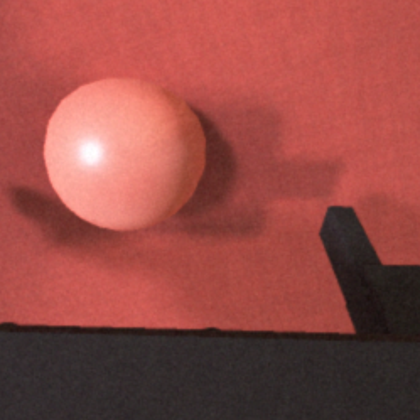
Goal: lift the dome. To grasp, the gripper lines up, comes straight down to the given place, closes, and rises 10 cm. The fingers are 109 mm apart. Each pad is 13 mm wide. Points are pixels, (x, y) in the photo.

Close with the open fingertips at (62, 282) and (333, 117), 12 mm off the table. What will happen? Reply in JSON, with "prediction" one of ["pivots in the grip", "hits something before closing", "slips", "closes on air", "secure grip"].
{"prediction": "slips"}
